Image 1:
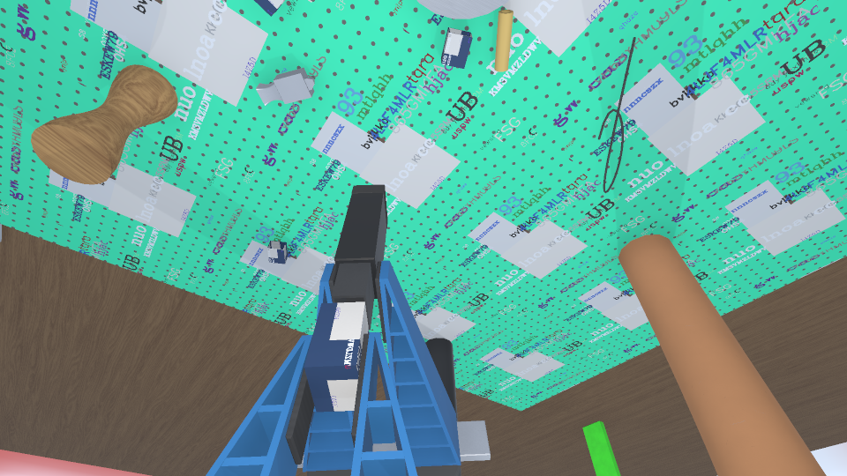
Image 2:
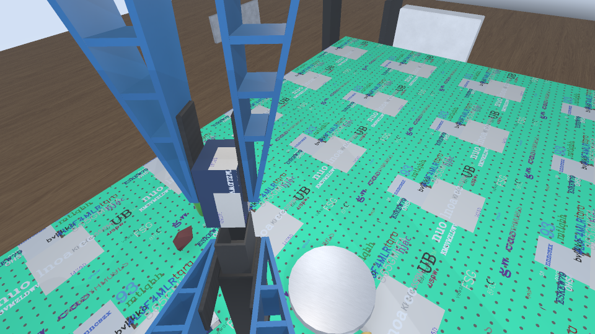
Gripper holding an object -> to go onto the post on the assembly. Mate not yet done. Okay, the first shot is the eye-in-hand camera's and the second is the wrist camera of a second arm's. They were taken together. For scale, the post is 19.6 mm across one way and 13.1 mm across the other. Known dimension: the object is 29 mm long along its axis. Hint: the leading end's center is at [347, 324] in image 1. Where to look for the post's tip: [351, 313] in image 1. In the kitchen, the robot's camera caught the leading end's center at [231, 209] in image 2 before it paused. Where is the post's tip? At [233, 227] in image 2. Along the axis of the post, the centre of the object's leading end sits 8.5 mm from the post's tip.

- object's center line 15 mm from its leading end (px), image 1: [341, 355]
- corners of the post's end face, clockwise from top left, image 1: [331, 296], [365, 295], [370, 330], [338, 331]
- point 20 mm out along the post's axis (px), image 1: [344, 354]
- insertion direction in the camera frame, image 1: [-0.01, -0.56, 0.83]
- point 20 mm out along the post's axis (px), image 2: [225, 194]
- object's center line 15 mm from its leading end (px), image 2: [226, 181]
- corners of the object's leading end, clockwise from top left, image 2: [218, 193], [252, 192], [245, 227], [206, 228]
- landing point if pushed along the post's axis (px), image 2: [234, 222]
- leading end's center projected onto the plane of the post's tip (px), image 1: [350, 308]
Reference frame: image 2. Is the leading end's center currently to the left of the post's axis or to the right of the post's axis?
right
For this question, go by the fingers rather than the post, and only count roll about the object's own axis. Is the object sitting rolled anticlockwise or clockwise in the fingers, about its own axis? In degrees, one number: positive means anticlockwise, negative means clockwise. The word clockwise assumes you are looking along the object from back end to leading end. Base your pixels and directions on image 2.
0
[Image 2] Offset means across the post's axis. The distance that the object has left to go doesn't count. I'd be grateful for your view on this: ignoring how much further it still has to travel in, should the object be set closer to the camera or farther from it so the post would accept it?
closer
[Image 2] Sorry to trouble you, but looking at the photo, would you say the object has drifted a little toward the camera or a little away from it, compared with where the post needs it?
away
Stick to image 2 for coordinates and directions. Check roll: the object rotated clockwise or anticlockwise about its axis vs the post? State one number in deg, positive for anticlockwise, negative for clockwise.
0
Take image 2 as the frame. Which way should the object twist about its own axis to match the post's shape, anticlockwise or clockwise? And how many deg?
0°
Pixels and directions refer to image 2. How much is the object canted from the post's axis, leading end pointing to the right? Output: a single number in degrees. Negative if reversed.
-1
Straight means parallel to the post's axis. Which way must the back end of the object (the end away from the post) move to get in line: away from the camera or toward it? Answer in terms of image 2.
Toward it
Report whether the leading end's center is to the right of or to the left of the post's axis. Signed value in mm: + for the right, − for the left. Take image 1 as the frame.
-1.0
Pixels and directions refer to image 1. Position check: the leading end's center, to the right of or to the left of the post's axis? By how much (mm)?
left, 1.0 mm
